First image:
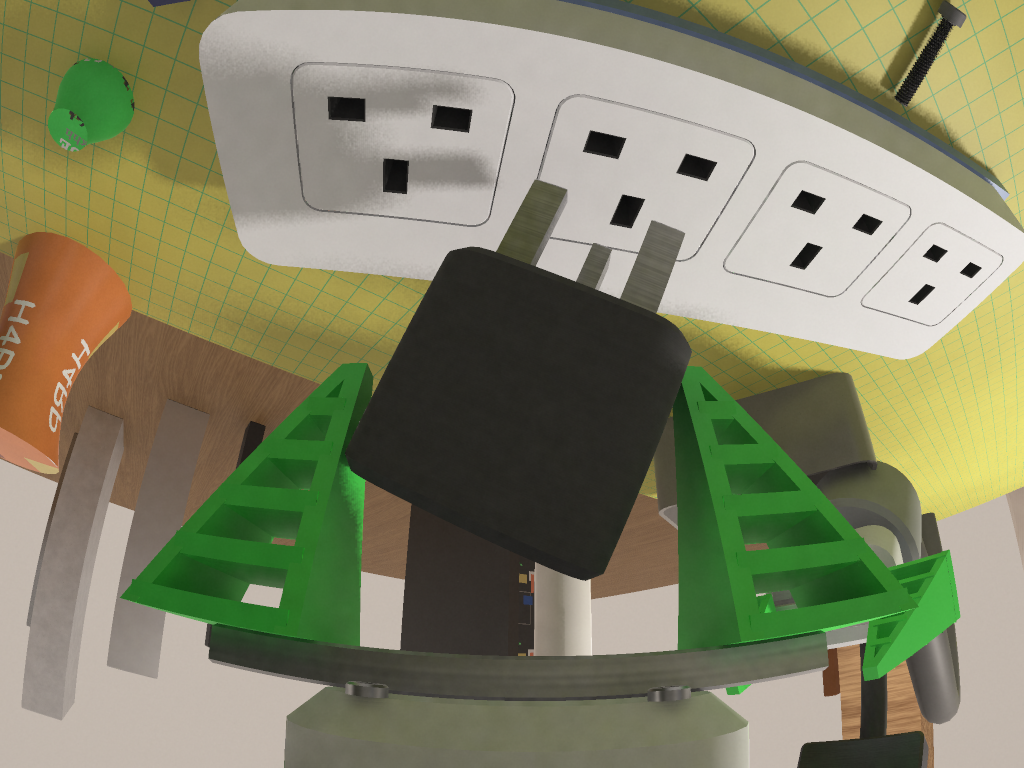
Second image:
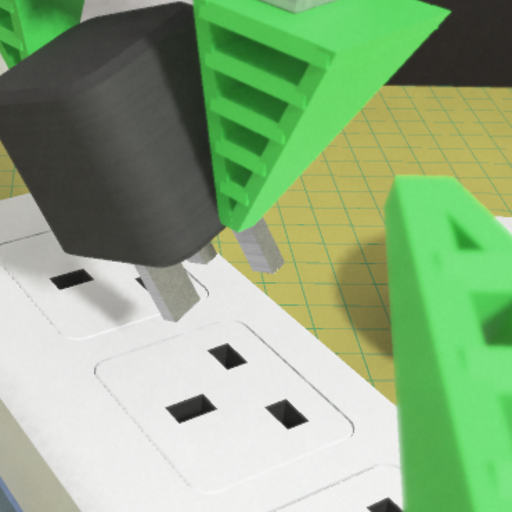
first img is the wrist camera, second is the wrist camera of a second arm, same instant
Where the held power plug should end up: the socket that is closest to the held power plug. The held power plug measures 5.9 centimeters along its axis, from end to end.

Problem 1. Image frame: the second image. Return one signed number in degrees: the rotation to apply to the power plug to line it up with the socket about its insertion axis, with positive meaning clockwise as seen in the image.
11

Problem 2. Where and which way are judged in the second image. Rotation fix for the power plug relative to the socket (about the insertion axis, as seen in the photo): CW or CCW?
CW

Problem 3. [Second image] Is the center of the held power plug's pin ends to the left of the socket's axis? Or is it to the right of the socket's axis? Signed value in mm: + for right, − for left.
-5.1

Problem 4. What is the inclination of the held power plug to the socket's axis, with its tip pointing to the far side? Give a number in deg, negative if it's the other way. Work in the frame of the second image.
-4

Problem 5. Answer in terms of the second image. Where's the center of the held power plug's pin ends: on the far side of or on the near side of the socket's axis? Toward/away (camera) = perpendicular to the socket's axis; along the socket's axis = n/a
far side
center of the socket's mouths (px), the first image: (637, 188)
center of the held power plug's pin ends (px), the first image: (604, 235)
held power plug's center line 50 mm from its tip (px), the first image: (496, 476)
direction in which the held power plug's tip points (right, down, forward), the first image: [0.41, -0.89, 0.21]
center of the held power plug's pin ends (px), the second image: (206, 290)
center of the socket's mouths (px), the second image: (220, 397)
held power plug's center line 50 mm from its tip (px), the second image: (101, 88)
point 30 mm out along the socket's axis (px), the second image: (232, 282)
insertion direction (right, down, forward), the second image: [-0.03, 0.86, 0.51]
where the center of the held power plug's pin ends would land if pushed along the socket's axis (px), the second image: (199, 366)
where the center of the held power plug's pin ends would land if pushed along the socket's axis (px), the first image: (595, 172)

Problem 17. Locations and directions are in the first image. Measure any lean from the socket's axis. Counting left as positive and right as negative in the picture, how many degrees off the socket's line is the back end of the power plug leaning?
28°

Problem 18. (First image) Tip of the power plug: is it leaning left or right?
Right.

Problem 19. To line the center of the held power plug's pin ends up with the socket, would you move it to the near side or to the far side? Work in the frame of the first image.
far side

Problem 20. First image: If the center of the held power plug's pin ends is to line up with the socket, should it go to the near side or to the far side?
far side
